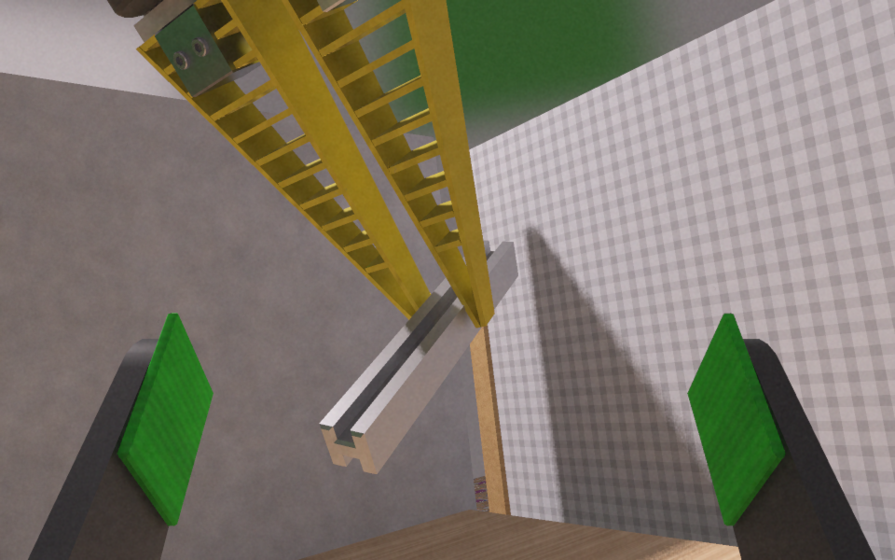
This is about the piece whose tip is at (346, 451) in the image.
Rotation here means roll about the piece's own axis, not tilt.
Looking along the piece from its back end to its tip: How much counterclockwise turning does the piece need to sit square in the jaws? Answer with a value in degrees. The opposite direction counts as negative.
-19
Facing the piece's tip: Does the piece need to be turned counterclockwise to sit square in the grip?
Yes
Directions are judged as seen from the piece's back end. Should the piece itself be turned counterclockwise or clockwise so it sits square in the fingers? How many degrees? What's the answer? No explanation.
Clockwise, 19°
